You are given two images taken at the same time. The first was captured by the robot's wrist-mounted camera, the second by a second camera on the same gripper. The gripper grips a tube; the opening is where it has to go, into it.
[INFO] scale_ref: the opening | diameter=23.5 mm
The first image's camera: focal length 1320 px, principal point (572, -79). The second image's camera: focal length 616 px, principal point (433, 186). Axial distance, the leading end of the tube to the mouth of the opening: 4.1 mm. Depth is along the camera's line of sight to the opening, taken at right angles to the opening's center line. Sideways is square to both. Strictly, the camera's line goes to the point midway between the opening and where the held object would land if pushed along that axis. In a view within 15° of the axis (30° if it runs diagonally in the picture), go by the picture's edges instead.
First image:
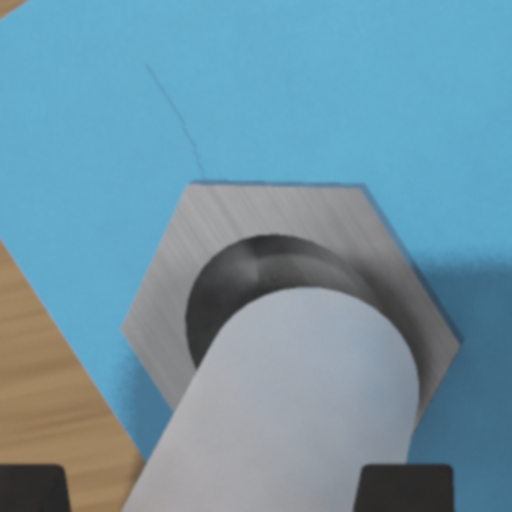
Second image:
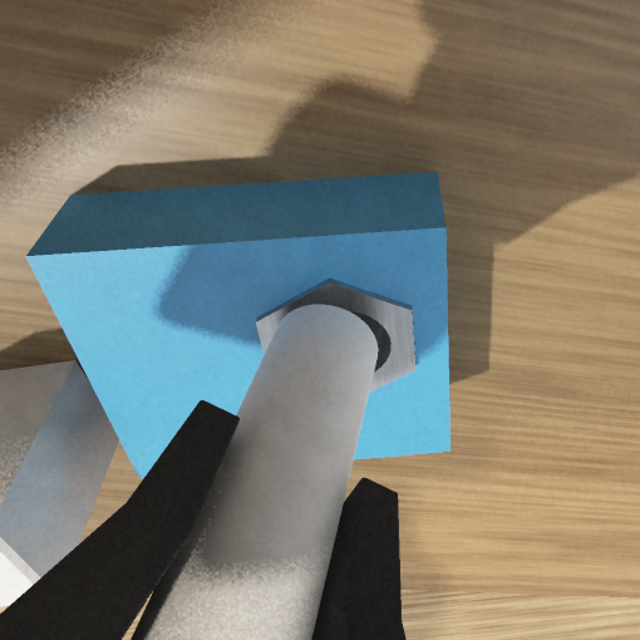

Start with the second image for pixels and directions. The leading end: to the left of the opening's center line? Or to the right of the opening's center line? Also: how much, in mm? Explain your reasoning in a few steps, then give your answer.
Leading end at (326, 346), opening at (339, 347)
Gap along the axis ≈ 4.1 mm
Pushed straight in, it lands at (327, 332)
Its miss has a component of 12.9 px left
Scale that way ≈ 4.51 px/mm
Offset = 12.9 / 4.51 = 2.9 mm
Answer: Left, 2.9 mm
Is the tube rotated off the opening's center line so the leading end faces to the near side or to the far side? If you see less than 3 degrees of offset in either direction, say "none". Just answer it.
Far side
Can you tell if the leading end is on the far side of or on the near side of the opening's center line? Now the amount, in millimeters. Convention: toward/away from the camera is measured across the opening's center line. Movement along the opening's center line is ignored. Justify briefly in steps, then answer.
The second image: leading end at (326, 346), opening at (339, 347)
The first image: leading end at (311, 388), opening at (285, 337)
Let g be the gap along the axis, d the offset away from the second image's camera, and s the offset to the right in the second image
s ≈ -2.9 mm
In the second image it looks -0.2 mm out along the axis: 0.74 g + 0.67 d + 0.01 s = -0.2
In the first image it looks 5.5 mm across the axis (right is positive): -0.89 d - 0.45 s = 5.5
Solving: g = 4.0 mm, d = -4.7 mm
Answer: Near side, 4.7 mm
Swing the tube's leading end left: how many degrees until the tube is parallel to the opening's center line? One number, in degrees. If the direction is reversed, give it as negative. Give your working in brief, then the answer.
Leading end at (326, 346)
50 mm back along its center line: (244, 582)
If it were straight, that would be at (303, 603)
The difference has a component of 60.3 px left
At about 6.98 px/mm, that's 60.3 / 6.98 = 8.6 mm
Its back end leans asin(8.6 / 50) = 10° that way, so its leading end points right
Answer: 10
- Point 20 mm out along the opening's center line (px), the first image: (198, 437)
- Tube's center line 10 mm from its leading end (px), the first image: (291, 443)
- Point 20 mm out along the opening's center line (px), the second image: (334, 424)
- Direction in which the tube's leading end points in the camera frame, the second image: [0.08, -0.45, 0.89]
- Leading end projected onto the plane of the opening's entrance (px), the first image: (325, 369)
